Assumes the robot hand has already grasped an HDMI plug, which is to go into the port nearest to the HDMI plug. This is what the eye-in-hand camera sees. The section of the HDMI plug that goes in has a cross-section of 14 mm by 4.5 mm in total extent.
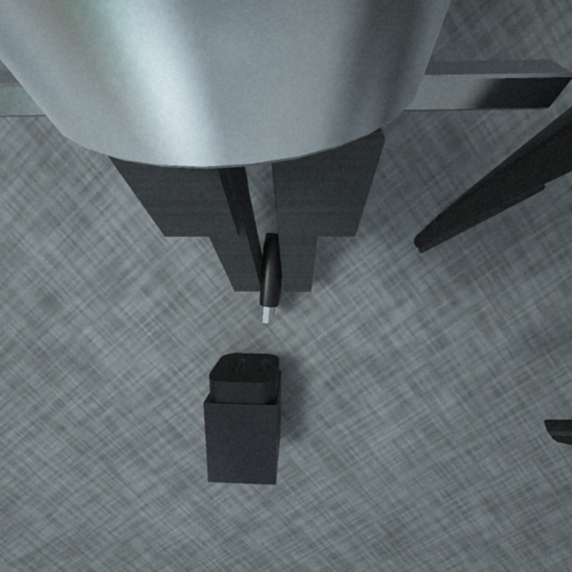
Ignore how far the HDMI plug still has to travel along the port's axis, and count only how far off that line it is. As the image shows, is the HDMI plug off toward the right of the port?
Yes
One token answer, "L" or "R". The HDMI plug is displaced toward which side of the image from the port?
R
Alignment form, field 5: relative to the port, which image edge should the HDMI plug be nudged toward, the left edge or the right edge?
Left edge
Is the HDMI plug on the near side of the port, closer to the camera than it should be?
Yes
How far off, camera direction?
3.9 mm too close to the camera.
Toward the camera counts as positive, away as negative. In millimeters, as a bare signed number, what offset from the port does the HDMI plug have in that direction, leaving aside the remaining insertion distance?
3.9
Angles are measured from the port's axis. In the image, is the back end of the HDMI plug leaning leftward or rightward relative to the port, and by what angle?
Rightward, 4°
